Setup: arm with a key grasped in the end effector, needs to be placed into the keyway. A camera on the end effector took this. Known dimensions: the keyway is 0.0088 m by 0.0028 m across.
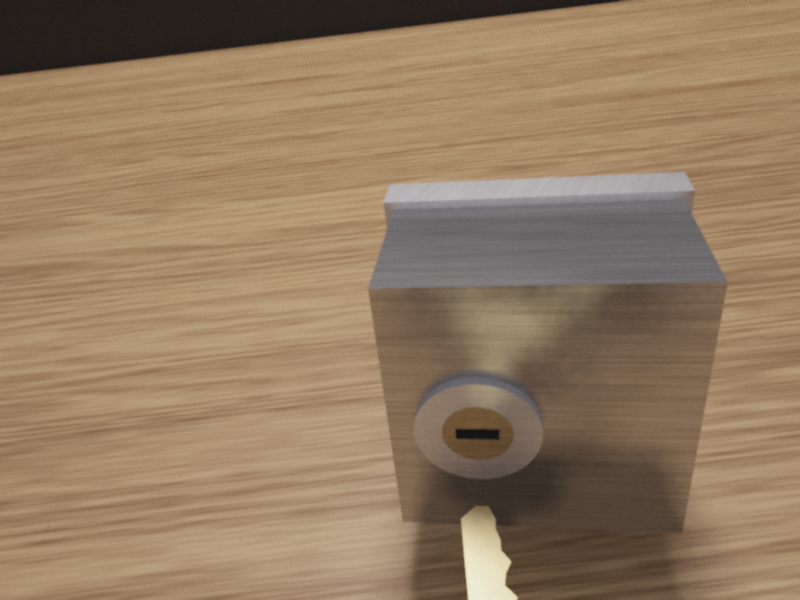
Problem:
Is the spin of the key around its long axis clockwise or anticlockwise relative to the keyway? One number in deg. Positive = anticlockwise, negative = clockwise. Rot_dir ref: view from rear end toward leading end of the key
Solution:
-6
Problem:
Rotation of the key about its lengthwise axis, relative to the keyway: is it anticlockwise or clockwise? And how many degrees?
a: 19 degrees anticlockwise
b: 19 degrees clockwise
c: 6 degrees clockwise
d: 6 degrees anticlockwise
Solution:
c
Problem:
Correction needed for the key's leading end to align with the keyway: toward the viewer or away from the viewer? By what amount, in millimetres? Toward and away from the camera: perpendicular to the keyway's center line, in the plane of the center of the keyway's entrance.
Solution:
8.8 mm toward
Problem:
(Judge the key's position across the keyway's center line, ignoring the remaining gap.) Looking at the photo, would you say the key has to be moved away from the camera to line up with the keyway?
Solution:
No
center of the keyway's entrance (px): (477, 434)
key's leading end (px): (481, 510)
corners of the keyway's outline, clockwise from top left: (455, 428), (499, 429), (499, 439), (456, 438)
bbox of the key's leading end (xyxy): [474, 506, 488, 514]
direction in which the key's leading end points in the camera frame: [0.00, -0.54, 0.84]
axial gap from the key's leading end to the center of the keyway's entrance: 11.7 mm
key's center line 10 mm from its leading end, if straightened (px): (479, 554)
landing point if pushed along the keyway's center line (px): (482, 465)
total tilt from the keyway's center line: 8 degrees
